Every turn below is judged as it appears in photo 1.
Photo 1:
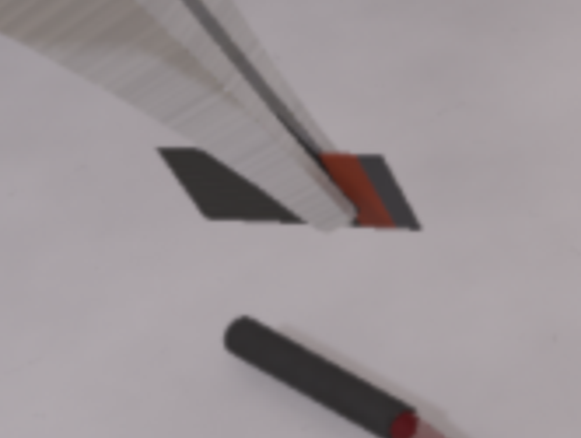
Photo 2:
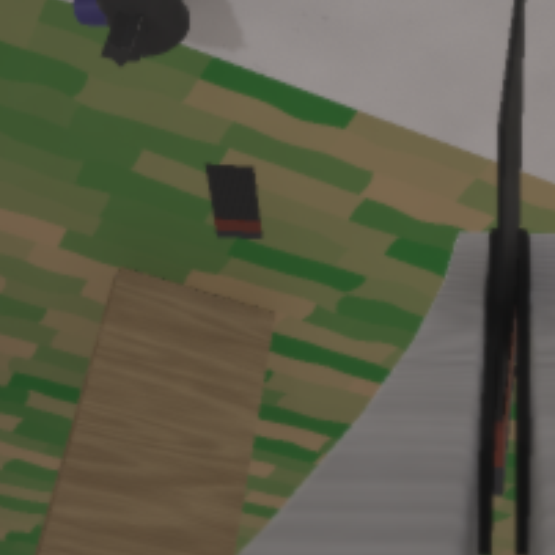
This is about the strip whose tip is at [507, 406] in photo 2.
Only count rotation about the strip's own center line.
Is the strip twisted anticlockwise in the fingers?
Yes
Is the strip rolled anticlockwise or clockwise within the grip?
Anticlockwise
